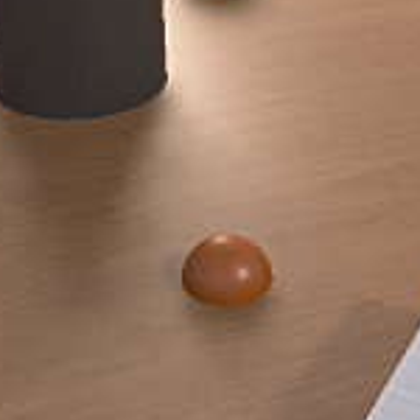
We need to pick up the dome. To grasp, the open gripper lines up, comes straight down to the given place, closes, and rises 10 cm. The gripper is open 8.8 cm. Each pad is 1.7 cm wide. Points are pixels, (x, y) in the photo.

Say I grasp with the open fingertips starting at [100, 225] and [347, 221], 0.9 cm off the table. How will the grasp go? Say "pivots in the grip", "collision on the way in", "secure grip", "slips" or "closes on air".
closes on air
